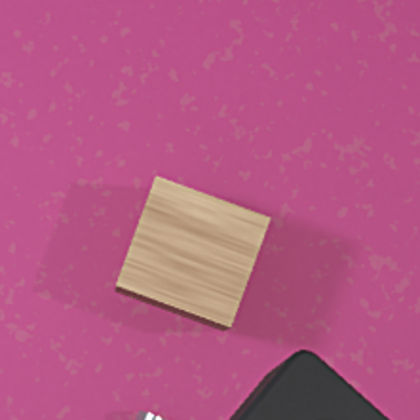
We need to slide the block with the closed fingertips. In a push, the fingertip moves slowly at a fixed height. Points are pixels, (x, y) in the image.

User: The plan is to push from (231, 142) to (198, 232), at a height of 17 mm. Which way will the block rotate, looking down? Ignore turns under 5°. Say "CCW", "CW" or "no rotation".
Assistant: no rotation
